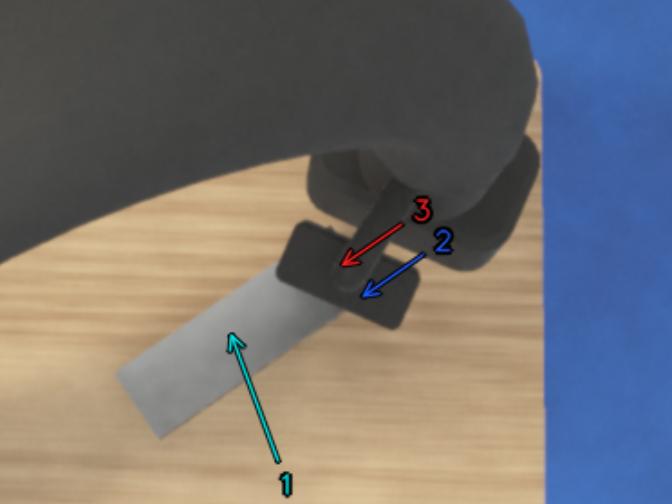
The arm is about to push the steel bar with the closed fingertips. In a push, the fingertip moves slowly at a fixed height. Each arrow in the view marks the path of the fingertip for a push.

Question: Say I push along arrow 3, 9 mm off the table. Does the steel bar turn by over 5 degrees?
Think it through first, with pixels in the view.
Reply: The push goes from (401, 224) to (343, 264).
In the view, it goes mostly left.
The center of mass is at (245, 332).
The push's line passes through the center of mass.
Pushing left, through the center of mass, slides it with almost no turn.
Answer: No
